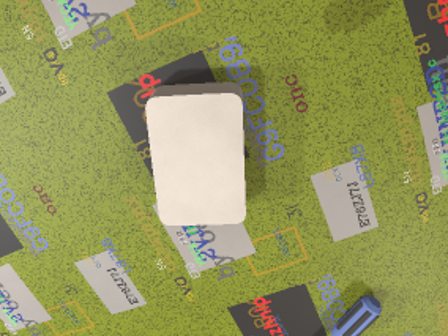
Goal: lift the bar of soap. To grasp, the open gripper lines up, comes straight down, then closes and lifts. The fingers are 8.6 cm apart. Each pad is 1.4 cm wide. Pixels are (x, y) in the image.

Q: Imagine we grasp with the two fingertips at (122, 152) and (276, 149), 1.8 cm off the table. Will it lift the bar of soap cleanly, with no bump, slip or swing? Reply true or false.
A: true
